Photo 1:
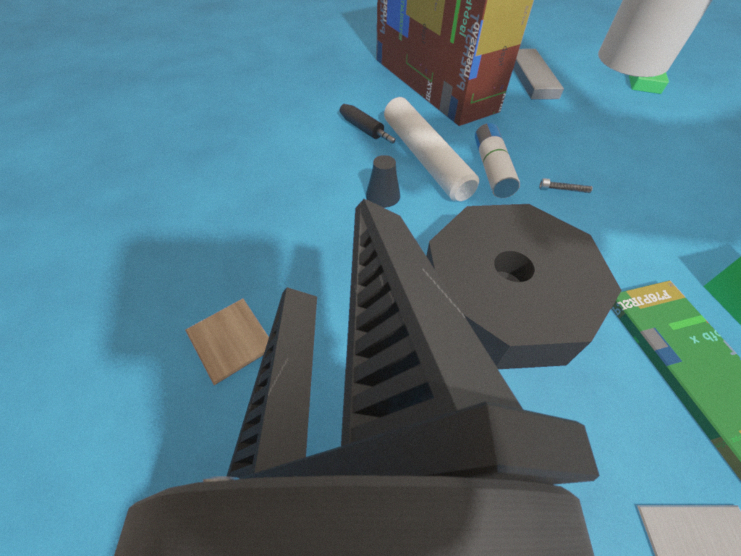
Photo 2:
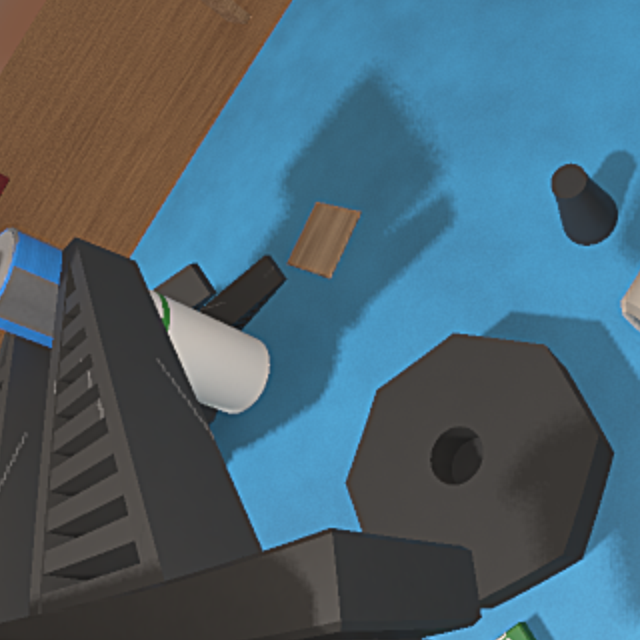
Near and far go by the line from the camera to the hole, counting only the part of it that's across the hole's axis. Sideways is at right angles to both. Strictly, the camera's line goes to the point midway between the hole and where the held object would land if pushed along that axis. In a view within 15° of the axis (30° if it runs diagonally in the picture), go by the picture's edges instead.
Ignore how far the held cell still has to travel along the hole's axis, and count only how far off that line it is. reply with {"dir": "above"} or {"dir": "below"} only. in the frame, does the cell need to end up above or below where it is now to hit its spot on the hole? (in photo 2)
{"dir": "above"}
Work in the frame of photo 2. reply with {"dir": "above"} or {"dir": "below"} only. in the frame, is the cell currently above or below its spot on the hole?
{"dir": "below"}
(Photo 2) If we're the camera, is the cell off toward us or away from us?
away from us
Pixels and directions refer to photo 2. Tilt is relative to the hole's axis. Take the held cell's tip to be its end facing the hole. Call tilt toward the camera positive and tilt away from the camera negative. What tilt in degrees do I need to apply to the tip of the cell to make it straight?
-2°
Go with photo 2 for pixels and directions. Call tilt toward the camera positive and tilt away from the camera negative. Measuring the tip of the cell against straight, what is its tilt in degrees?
+2°
